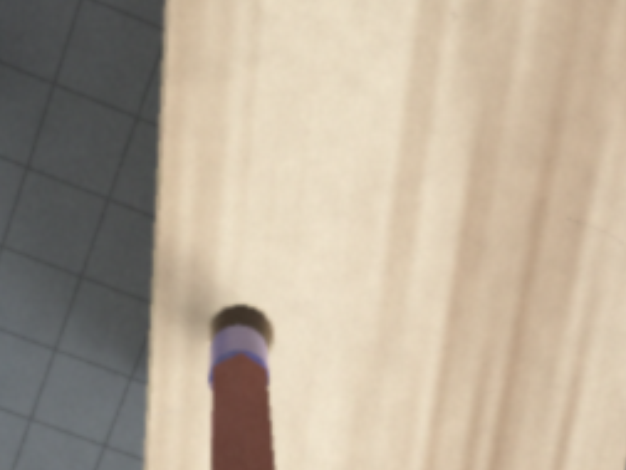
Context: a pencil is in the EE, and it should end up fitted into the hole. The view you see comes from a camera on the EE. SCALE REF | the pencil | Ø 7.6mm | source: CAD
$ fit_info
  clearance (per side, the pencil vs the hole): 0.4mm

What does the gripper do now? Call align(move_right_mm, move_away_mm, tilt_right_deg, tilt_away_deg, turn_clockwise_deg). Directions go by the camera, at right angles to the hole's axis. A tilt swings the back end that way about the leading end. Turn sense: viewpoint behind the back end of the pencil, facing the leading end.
align(0.3, -0.1, 0, 0, 0)
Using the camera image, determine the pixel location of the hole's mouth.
x=240, y=335
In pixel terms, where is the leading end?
x=238, y=351
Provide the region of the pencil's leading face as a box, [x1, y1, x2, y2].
[216, 330, 259, 371]
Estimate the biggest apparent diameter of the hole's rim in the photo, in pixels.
63 px
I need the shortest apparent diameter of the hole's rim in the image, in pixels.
60 px
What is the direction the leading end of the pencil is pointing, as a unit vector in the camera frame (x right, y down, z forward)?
[0.00, -0.48, 0.88]
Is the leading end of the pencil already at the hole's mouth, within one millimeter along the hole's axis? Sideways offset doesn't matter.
No
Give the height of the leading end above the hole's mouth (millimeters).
5.9 mm
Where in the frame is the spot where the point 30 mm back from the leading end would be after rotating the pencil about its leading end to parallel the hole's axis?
x=239, y=445
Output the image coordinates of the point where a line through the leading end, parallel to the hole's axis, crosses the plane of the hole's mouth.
x=238, y=336
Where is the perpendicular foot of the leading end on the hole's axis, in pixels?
x=240, y=351
